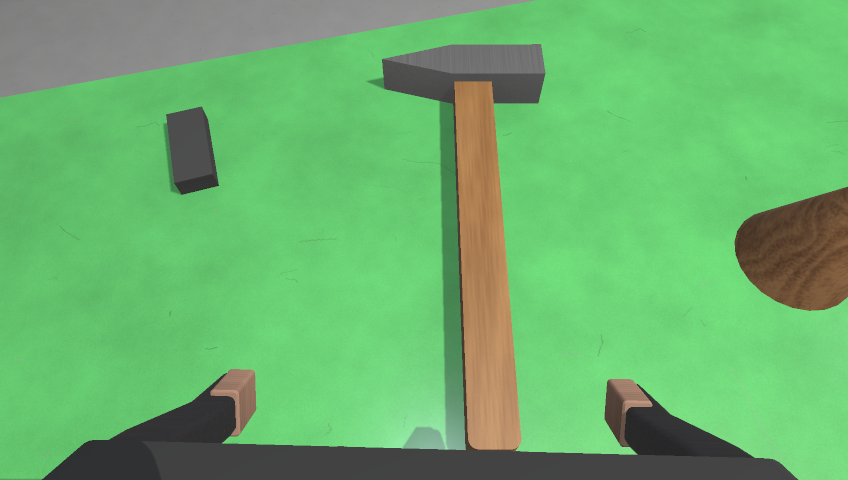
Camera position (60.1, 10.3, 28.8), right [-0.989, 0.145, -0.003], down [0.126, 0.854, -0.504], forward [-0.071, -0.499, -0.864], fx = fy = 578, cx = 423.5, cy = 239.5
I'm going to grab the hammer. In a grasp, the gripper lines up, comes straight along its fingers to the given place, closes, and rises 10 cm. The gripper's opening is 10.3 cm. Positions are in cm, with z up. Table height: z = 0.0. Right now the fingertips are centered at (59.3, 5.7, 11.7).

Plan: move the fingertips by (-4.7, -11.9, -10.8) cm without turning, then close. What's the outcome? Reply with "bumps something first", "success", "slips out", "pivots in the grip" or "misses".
pivots in the grip
